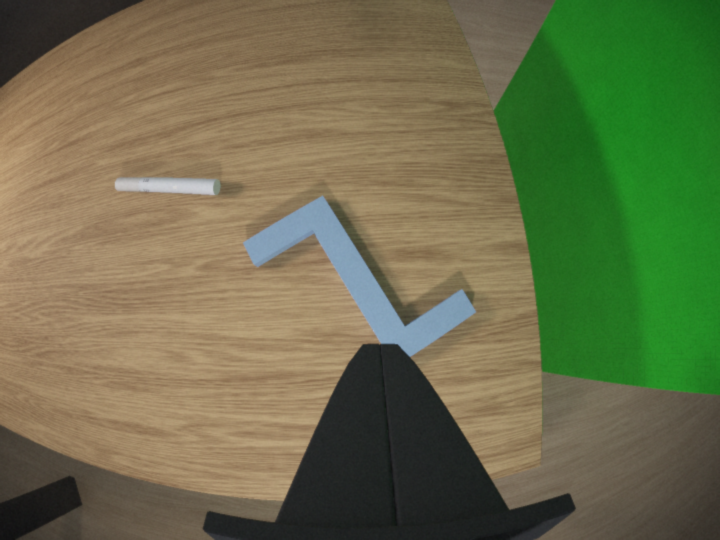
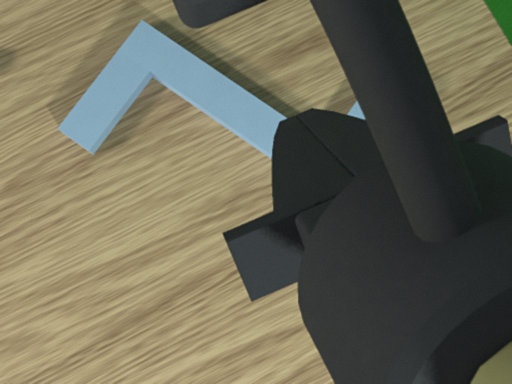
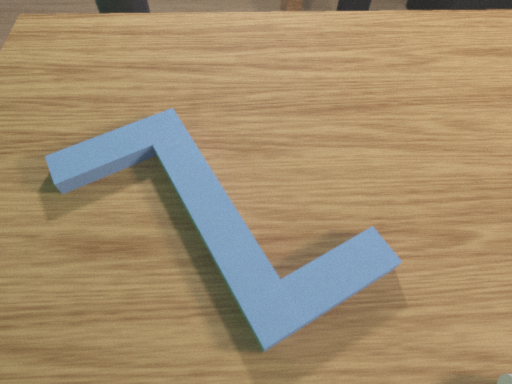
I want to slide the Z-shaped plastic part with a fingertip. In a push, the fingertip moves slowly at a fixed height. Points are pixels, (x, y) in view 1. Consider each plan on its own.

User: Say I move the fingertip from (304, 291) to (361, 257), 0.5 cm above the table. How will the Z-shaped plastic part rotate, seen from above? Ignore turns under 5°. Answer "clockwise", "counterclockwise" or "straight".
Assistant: clockwise

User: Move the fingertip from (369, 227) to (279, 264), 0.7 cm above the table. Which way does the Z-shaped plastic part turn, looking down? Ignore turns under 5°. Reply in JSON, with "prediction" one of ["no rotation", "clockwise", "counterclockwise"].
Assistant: {"prediction": "counterclockwise"}

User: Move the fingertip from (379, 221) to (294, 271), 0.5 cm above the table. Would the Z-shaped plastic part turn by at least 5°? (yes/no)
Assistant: yes

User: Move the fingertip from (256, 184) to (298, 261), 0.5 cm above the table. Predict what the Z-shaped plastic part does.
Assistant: It slides, and turns counterclockwise by about 10° (seen from above).

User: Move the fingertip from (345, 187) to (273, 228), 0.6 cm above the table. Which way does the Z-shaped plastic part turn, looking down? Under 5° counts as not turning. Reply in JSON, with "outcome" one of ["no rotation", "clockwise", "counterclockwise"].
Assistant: {"outcome": "counterclockwise"}

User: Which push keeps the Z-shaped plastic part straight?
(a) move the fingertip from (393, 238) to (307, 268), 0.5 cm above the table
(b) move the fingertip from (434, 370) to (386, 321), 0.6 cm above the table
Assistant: (b)

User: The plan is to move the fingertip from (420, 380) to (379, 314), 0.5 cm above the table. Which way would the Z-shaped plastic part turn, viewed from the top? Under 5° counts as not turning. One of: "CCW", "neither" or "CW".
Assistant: neither

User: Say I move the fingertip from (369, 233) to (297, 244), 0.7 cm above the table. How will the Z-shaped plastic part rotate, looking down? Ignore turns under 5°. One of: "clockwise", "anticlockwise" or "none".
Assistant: anticlockwise
